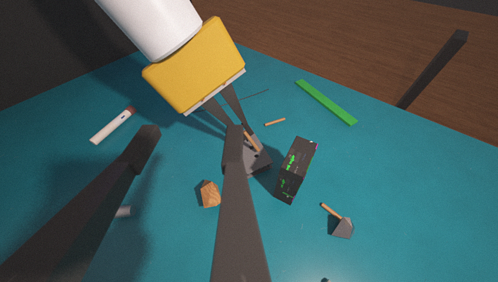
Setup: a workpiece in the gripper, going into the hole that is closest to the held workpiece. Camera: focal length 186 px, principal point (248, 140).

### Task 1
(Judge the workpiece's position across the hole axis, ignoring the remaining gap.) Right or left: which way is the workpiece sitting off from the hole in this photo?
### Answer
right
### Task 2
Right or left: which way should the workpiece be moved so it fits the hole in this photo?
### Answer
left
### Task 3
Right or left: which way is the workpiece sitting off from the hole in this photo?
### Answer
right
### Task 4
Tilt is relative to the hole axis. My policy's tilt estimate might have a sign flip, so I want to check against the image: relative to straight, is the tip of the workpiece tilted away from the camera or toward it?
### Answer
The tip is tilted toward the camera.
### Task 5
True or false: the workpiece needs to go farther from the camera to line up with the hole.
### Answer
False
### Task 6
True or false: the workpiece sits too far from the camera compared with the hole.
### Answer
True
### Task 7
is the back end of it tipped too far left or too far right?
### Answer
left
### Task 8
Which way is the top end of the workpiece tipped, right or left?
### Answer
It's tipped left.
